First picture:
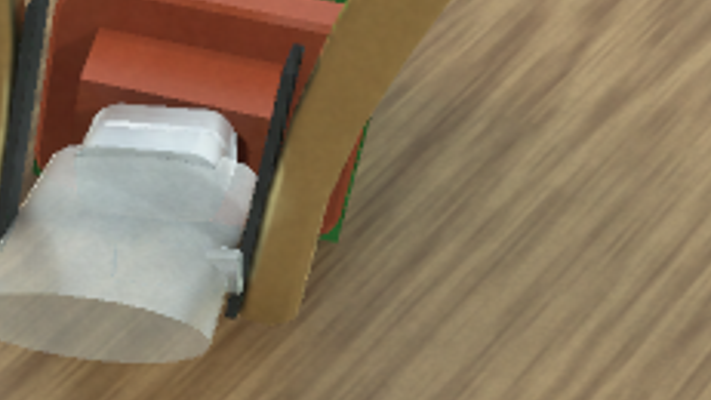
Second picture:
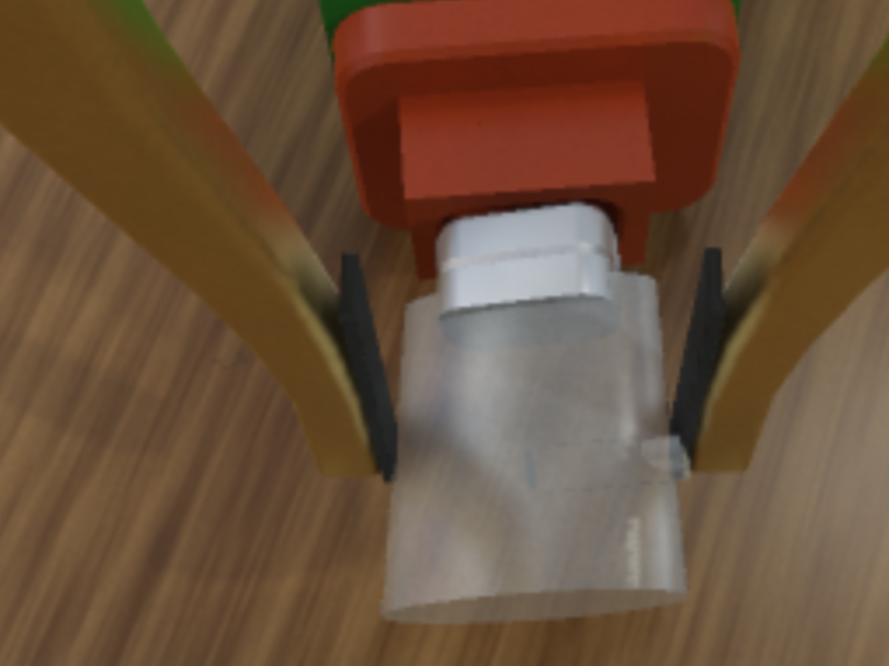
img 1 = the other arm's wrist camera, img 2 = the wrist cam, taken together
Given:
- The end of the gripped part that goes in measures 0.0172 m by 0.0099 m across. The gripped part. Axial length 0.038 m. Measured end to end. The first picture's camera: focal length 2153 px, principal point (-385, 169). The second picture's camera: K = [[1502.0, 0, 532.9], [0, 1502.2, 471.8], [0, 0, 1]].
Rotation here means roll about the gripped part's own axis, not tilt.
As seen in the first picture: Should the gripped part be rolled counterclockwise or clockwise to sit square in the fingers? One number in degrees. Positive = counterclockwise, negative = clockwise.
-13
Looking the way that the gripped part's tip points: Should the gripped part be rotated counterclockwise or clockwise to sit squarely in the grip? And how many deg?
13° clockwise
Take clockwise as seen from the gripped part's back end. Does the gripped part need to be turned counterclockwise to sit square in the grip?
no
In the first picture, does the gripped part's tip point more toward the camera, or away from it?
away
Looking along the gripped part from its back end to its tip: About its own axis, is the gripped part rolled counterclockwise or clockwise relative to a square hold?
counterclockwise
